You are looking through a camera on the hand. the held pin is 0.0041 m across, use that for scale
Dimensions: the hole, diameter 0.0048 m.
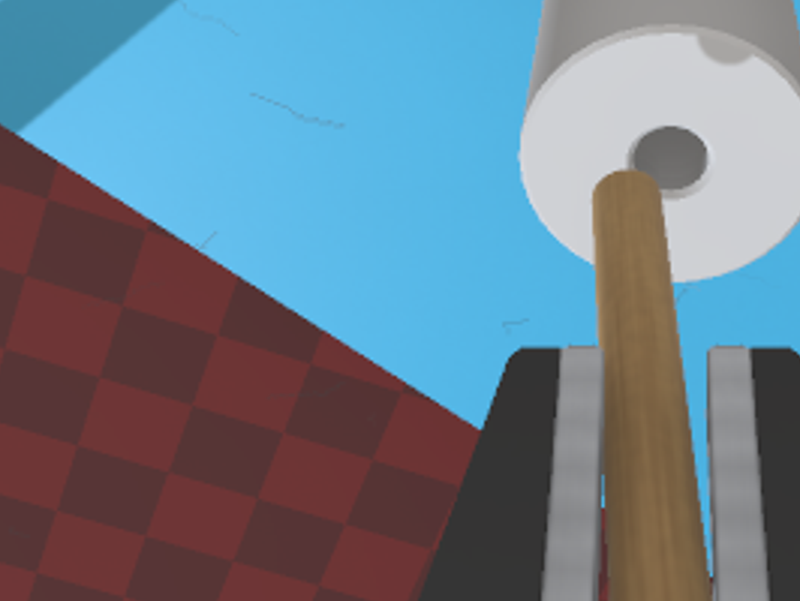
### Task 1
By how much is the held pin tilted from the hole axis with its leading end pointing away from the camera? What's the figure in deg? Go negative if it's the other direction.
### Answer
0
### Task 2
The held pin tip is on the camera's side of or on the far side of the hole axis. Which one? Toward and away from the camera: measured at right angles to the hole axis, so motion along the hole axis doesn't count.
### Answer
Camera's side
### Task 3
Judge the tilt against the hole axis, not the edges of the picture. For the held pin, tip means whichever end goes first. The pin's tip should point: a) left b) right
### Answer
b
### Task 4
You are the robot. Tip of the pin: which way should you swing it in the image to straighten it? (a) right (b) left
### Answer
a
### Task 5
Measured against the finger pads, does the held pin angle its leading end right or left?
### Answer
Left
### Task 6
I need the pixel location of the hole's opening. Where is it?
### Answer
(670, 162)
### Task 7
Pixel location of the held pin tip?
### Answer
(626, 199)
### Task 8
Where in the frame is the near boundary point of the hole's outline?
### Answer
(671, 130)
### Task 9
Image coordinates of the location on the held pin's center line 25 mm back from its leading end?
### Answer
(657, 557)
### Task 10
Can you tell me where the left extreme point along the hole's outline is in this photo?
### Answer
(633, 162)
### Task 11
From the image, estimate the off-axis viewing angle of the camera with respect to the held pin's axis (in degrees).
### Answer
35 deg
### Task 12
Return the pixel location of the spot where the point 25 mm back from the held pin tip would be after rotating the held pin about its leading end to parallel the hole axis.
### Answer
(614, 559)
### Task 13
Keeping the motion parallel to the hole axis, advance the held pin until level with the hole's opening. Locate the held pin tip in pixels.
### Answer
(628, 135)
